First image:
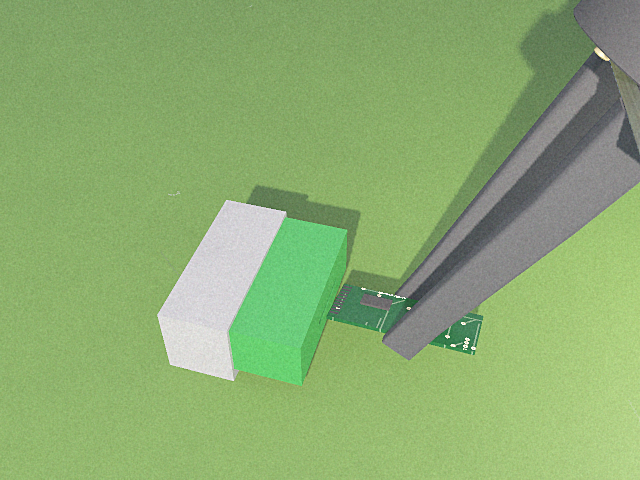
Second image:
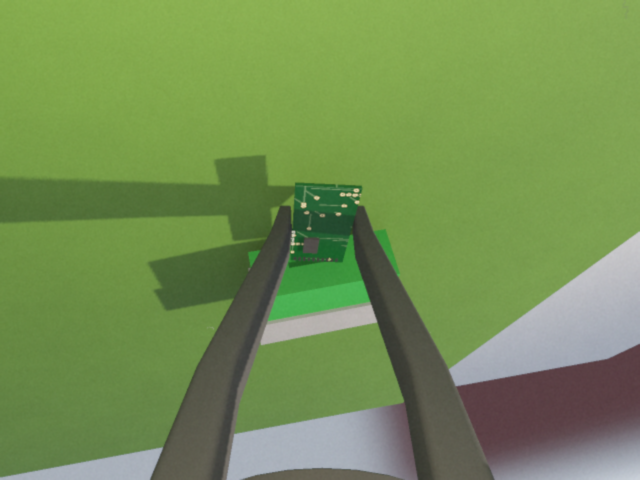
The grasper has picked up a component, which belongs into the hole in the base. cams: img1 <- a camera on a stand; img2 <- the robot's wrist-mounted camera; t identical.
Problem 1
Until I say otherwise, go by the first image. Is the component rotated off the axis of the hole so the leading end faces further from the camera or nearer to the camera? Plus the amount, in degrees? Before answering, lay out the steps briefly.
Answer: If it were straight, the component would be seen about 80° from end-on
It's seen about 78° from end-on
Its back end leans 80 - 78 = 2° nearer to the camera, so its leading end points further from the camera
=> 2 deg further
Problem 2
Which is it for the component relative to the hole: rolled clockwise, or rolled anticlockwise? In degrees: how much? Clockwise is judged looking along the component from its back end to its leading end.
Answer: 12 deg clockwise
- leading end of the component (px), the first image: x=335, y=300
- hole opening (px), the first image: x=327, y=301
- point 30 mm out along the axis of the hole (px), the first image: x=400, y=317
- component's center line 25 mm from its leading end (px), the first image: x=395, y=315
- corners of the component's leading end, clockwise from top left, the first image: x=344, y=283, x=343, y=286, x=326, y=318, x=326, y=315
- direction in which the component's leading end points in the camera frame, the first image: [-0.94, -0.21, 0.25]
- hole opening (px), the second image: x=315, y=260
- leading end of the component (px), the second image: x=316, y=260
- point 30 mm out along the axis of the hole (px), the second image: x=317, y=225
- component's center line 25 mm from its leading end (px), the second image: x=321, y=232
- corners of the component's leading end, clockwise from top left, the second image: x=290, y=257, x=342, y=259, x=342, y=262, x=290, y=260
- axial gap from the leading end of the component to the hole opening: 3.1 mm
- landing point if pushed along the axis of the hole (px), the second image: x=316, y=263
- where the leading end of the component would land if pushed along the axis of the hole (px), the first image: x=328, y=298
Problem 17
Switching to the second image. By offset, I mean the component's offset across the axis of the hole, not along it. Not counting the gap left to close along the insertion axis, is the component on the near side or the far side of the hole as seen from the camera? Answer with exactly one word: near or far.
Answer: near
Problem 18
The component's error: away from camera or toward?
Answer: Toward the camera.
